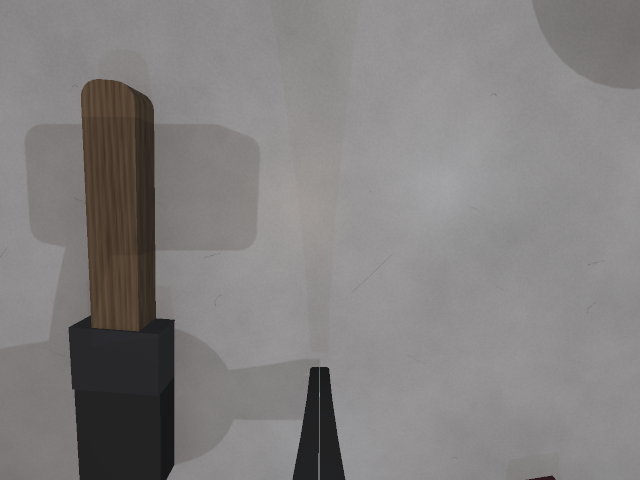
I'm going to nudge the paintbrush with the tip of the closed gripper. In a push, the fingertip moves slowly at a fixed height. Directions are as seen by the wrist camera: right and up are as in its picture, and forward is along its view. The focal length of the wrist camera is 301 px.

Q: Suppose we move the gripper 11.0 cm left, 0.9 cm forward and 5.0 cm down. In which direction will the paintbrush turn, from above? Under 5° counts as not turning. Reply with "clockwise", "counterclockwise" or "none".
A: clockwise

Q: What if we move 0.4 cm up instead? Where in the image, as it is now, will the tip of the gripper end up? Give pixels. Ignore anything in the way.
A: [319, 361]
